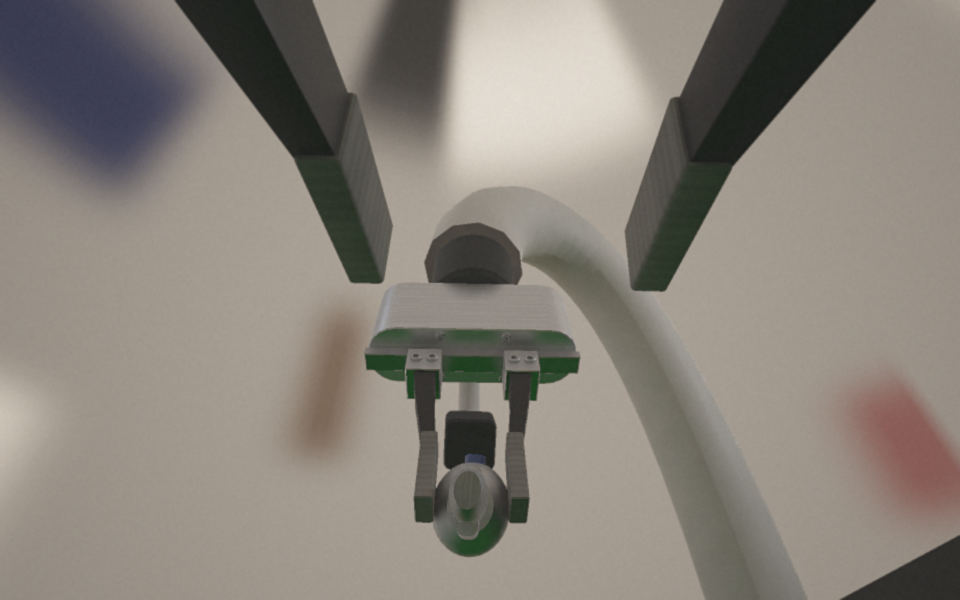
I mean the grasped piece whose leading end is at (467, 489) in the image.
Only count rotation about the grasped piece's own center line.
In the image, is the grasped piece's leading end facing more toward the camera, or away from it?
Toward

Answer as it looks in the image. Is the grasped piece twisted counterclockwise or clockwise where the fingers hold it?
Clockwise
